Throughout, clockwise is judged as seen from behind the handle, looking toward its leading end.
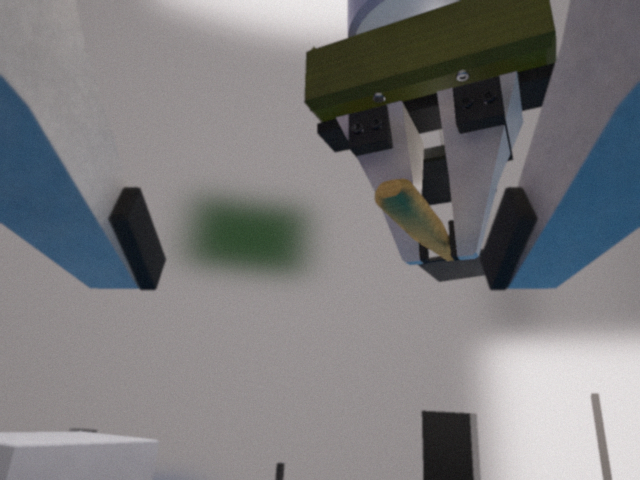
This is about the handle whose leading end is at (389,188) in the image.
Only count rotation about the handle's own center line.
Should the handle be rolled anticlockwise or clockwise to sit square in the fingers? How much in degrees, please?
3.2 degrees anticlockwise
